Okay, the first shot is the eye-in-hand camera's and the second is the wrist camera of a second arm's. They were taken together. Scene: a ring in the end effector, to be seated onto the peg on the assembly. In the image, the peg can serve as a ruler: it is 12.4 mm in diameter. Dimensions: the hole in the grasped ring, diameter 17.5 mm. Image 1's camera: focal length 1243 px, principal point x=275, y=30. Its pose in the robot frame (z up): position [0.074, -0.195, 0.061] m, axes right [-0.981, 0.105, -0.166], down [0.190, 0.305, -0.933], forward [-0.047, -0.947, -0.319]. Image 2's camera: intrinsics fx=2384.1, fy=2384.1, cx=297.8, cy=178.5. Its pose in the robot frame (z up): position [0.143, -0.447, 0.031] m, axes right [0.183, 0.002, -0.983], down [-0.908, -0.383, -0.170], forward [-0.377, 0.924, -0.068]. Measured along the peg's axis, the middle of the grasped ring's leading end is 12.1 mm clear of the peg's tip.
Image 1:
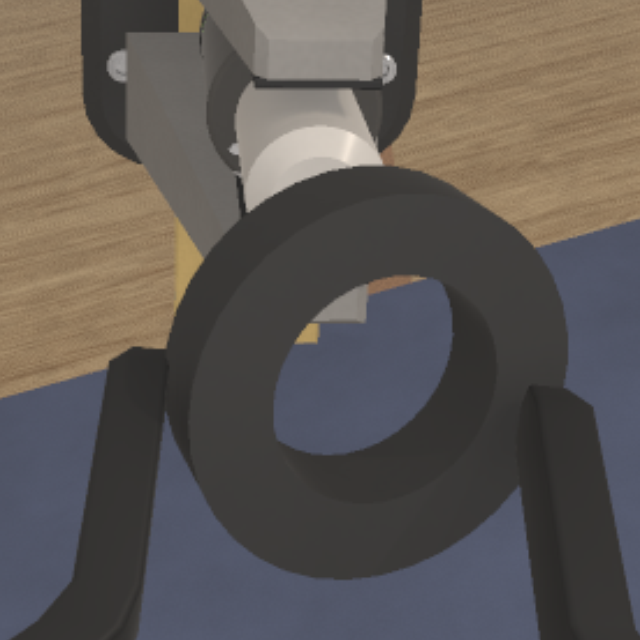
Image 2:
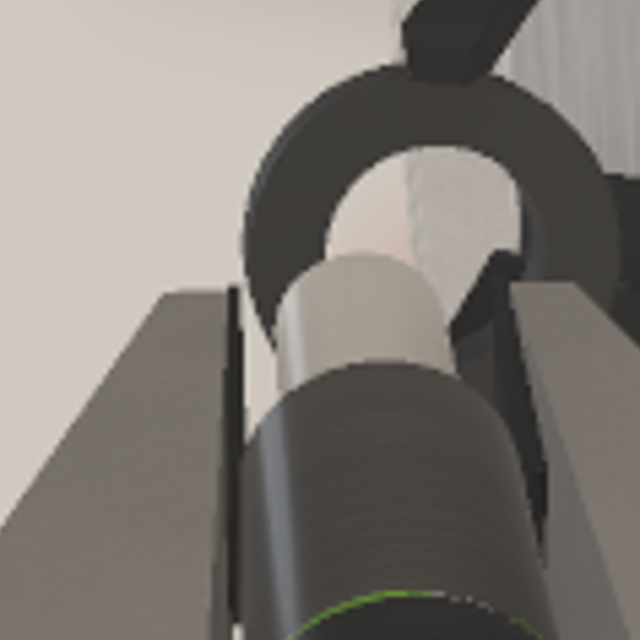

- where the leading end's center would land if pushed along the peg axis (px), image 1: x=331, y=276
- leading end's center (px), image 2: x=436, y=256

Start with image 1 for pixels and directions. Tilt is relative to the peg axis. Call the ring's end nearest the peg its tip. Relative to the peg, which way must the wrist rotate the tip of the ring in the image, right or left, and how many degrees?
Right, 16 degrees

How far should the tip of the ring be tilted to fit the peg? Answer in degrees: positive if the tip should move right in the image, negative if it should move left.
+16°
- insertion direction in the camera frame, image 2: [0.03, 0.41, -0.91]
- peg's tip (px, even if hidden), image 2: x=358, y=316
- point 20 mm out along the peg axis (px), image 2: x=344, y=202
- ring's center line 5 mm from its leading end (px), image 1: x=377, y=379
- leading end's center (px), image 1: x=350, y=349
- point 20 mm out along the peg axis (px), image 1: x=351, y=320
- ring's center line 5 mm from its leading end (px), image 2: x=427, y=245
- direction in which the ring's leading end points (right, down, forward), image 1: [-0.34, -0.20, 0.92]
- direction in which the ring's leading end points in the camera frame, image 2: [0.09, 0.15, -0.98]
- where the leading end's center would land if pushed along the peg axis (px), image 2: x=450, y=329
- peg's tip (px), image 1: x=320, y=203

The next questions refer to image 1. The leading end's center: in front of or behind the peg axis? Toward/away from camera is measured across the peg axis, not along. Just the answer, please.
behind

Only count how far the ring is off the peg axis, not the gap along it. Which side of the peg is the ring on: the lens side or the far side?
the far side
